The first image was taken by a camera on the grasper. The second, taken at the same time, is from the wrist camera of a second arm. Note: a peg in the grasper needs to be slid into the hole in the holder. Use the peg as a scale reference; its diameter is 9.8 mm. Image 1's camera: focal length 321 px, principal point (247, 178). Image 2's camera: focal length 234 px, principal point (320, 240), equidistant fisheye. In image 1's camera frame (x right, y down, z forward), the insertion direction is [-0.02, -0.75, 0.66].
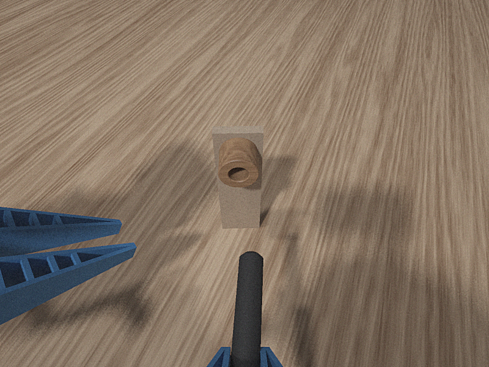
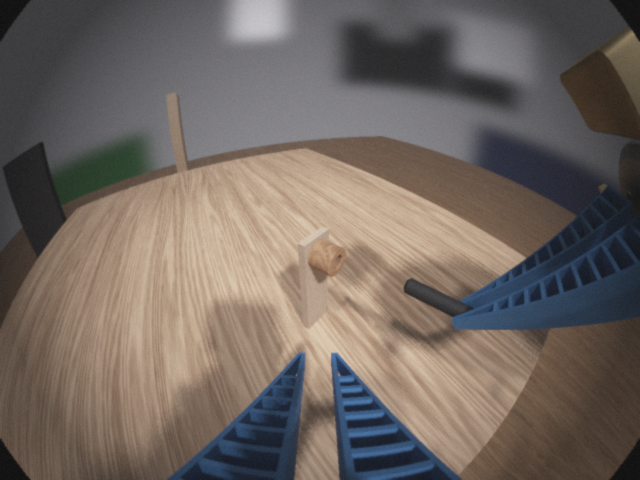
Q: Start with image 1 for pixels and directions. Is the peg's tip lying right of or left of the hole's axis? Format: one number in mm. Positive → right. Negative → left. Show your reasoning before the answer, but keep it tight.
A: Tip at (251, 254), hole at (238, 174)
Gap along the axis ≈ 45.1 mm
Pushed straight in, it lands at (248, 172)
Its miss has a component of 10.4 px right
Scale that way ≈ 2.0 px/mm
Offset = 10.4 / 2.0 = 5.2 mm
=> 5.2
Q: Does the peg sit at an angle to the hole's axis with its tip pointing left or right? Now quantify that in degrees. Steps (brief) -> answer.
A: Tip at (251, 254)
30 mm back along its center line: (246, 333)
If it were straight, that would be at (254, 334)
The difference has a component of 7.2 px left
At about 2.91 px/mm, that's 7.2 / 2.91 = 2.5 mm
Its rear end leans asin(2.5 / 30) = 5° that way, so its tip points right
=> 5° right
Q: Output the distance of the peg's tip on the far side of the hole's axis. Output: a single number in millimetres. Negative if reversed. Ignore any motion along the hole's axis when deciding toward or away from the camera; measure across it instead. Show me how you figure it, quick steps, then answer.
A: Image 1: tip at (251, 254), hole at (238, 174)
Image 2: tip at (405, 284), hole at (337, 262)
Let g be the gap along the axis, d the offset away from image 1's camera, and s the offset to the right in image 1
s ≈ 5.2 mm
In image 1 it looks 32.4 mm out along the axis: 0.74 g + 0.67 d - 0.01 s = 32.4
In image 2 it looks -4.6 mm across the axis (down is positive): 0.73 d - 0.69 s = -4.6
Solving: g = 45.1 mm, d = -1.4 mm
=> -1.4
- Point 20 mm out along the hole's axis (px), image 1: (238, 207)
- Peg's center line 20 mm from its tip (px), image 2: (435, 298)
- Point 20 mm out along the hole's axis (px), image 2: (365, 274)
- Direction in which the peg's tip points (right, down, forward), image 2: [-0.75, -0.37, 0.55]
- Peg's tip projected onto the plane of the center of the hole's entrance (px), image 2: (342, 256)
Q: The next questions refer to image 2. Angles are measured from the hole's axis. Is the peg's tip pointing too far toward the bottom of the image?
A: No
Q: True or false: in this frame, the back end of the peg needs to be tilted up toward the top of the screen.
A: True
